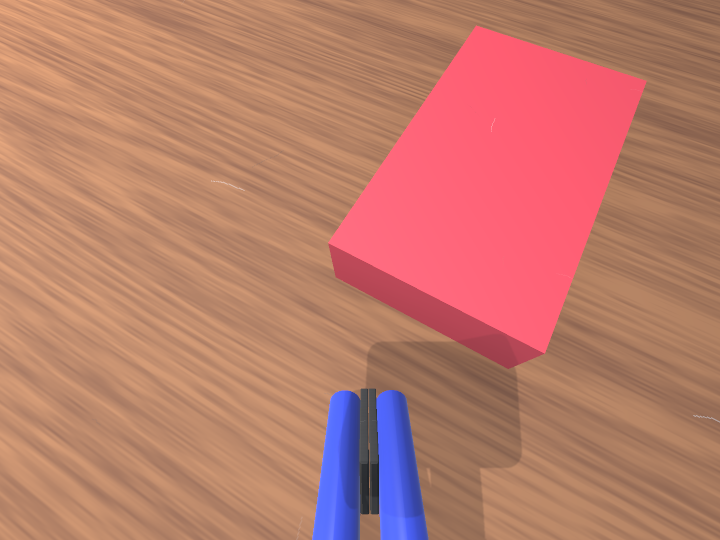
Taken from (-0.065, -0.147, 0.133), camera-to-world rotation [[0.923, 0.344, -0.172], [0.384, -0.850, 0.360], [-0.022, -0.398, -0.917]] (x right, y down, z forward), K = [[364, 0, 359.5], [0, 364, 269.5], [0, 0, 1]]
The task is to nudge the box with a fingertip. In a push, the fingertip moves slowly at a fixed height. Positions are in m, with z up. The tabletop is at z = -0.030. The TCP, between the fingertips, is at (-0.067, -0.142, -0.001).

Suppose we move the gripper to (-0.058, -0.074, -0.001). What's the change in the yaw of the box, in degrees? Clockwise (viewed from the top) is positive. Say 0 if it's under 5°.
0

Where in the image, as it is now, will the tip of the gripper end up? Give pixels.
(453, 255)

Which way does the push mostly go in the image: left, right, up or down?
up

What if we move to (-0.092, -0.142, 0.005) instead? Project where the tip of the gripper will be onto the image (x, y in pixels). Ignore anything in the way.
(300, 380)

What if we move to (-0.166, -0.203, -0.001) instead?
(23, 469)

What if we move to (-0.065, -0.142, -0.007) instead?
(373, 413)

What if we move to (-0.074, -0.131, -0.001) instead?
(363, 373)

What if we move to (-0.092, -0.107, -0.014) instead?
(345, 305)

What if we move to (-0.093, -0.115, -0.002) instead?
(333, 314)
